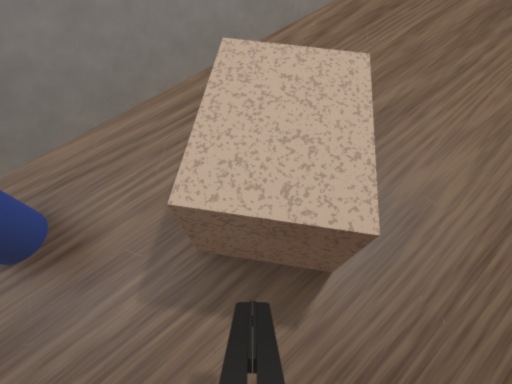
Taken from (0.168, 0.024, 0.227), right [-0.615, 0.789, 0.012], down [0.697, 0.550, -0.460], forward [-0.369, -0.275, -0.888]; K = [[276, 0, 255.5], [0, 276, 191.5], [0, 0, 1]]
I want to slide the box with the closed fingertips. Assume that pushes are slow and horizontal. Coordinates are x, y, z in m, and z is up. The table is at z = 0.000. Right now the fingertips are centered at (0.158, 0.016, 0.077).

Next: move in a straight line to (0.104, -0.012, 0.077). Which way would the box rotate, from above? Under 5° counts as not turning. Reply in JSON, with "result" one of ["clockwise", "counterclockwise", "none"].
{"result": "none"}
